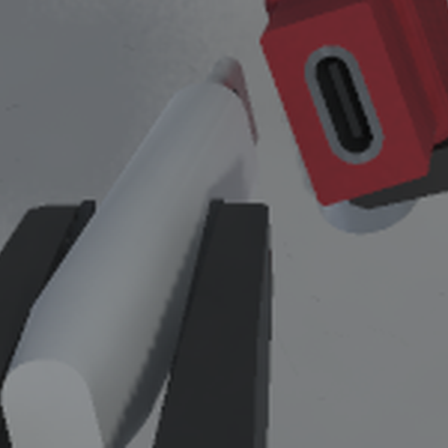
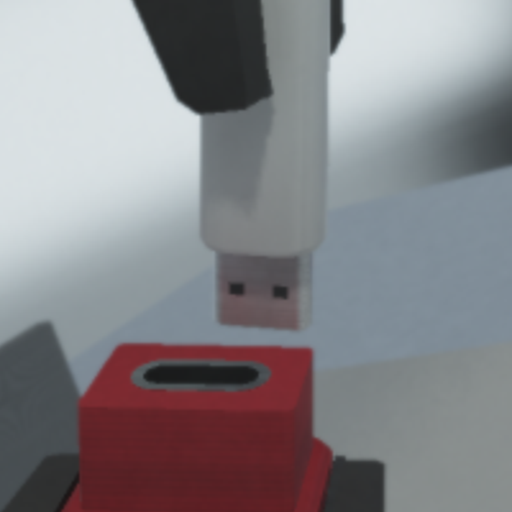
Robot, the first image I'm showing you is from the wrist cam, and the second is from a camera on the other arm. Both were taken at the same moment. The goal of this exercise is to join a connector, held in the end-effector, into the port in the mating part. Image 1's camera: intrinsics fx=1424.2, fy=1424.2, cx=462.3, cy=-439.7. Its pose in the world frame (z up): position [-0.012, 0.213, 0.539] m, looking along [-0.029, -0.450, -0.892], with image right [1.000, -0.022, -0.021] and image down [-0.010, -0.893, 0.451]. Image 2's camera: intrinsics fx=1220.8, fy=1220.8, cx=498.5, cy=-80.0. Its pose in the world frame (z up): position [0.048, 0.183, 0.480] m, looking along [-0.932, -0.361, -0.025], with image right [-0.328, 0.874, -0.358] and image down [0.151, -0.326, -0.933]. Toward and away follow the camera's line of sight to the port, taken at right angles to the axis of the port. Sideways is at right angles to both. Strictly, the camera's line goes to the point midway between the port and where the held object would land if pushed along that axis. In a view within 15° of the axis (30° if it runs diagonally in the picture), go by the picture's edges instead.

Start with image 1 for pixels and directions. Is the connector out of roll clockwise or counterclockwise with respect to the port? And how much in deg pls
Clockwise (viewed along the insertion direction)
Clockwise, 7.0 degrees
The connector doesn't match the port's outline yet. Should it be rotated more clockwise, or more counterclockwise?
It should be rotated more counterclockwise.
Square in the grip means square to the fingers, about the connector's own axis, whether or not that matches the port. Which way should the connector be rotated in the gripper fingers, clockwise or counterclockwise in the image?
Clockwise
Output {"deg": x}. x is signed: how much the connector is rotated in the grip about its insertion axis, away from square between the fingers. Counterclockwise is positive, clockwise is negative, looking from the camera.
{"deg": 11.9}
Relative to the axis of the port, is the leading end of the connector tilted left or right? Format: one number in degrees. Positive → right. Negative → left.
1.3
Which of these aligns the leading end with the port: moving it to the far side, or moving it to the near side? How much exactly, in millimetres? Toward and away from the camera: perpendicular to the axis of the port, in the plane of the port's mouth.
Near side, 3.6 mm
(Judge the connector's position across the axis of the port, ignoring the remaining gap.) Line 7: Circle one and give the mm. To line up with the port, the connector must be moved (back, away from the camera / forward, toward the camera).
Forward, toward the camera, 3.6 mm
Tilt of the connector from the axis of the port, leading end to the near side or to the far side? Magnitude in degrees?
Near side, 0.6 degrees
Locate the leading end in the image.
(236, 102)
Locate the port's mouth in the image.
(343, 104)
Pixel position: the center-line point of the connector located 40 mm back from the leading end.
(57, 421)
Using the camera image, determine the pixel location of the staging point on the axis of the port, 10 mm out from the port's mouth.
(323, 163)
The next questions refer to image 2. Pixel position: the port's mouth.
(201, 375)
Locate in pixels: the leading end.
(263, 323)
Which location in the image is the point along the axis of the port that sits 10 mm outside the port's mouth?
(200, 249)
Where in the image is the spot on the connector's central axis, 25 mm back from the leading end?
(265, 26)
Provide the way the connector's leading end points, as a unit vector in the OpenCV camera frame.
[-0.03, 0.99, 0.10]
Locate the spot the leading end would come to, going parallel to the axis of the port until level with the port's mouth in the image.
(263, 325)
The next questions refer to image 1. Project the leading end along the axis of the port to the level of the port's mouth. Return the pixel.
(237, 101)
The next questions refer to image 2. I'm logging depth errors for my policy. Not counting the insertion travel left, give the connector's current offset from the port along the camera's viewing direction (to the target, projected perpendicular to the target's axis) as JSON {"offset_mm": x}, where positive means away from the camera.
{"offset_mm": 7.7}
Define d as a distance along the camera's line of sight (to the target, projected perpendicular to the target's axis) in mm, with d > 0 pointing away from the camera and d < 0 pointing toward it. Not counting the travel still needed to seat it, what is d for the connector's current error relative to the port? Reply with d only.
7.7
